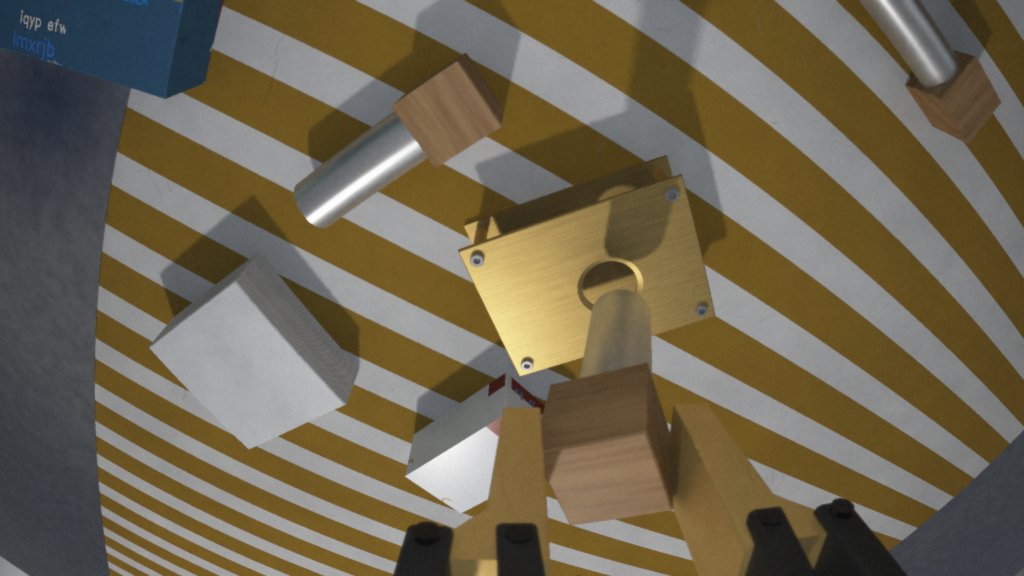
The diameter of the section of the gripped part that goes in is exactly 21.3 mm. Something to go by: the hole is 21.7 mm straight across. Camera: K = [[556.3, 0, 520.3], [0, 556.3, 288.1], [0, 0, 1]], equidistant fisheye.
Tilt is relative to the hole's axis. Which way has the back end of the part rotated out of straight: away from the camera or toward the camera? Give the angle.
Toward the camera, 7°
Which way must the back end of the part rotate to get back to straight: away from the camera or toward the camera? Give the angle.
Away from the camera, 7°
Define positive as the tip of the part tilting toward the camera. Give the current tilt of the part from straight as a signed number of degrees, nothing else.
-7
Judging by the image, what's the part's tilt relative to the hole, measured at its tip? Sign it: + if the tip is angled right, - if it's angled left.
9°
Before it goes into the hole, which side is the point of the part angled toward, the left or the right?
It's angled toward the right.
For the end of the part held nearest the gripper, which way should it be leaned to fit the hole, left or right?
right
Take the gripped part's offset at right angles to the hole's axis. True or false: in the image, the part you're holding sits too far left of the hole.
False
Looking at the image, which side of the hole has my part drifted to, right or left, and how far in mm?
Right, 1.1 mm
